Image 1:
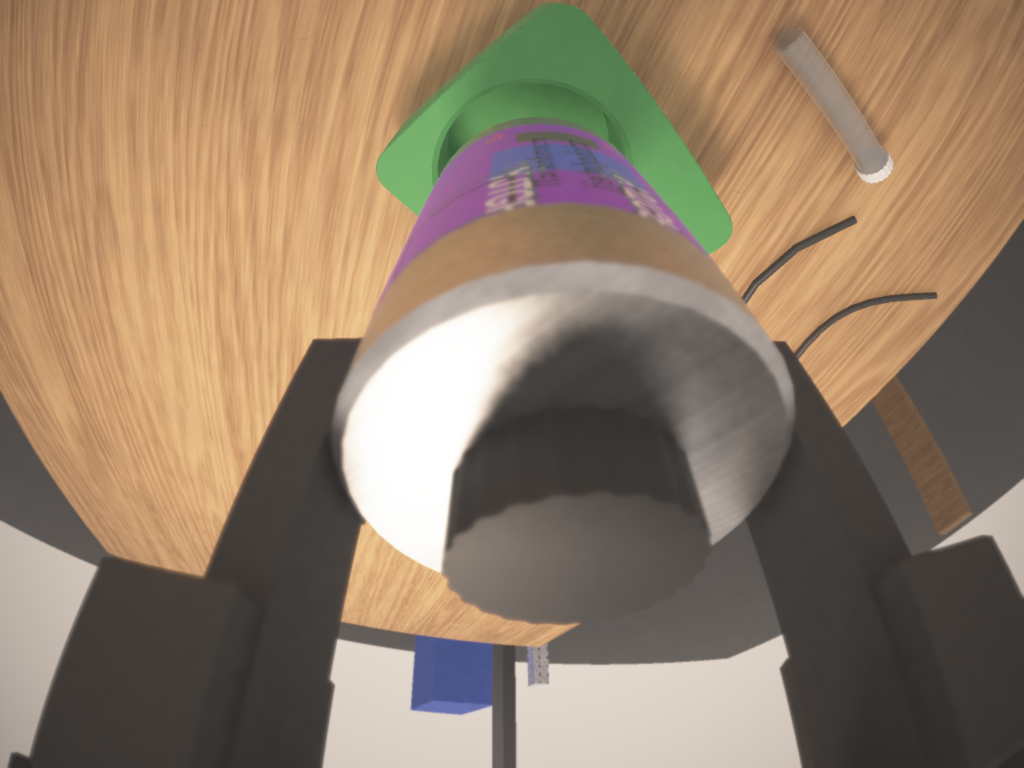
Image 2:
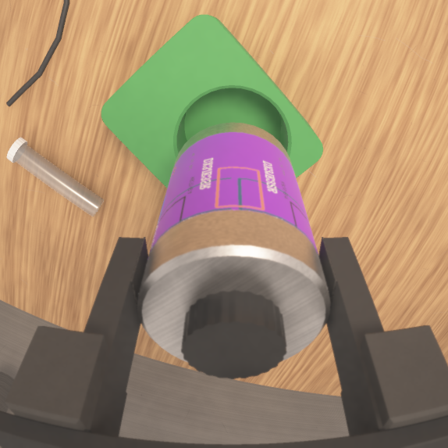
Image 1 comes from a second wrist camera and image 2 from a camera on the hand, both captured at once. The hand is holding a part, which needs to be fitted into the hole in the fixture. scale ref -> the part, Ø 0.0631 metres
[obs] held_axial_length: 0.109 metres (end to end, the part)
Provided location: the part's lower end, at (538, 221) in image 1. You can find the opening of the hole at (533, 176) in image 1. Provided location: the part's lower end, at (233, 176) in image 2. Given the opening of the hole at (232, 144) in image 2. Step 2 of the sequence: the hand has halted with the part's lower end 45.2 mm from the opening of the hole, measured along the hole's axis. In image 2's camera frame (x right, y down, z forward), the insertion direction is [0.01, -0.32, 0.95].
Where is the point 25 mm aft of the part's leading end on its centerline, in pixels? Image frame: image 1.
(542, 256)

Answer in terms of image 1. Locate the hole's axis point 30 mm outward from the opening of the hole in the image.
(537, 209)

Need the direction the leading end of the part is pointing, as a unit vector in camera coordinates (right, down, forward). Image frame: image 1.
[0.00, -0.64, 0.77]

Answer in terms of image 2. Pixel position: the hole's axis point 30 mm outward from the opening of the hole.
(232, 161)

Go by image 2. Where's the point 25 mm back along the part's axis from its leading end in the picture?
(233, 202)

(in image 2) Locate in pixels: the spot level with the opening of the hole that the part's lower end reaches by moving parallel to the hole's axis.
(233, 149)

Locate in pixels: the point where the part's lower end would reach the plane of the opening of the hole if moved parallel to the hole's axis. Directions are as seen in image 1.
(531, 168)

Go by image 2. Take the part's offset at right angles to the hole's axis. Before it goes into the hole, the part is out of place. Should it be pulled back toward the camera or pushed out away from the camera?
Pulled back

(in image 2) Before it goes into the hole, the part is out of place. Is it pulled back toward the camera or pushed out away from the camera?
Pushed out

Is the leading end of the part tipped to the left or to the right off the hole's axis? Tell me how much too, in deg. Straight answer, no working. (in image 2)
1° left

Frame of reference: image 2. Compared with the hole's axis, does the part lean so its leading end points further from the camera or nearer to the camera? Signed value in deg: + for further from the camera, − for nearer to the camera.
-6

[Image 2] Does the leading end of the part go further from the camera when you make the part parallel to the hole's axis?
yes
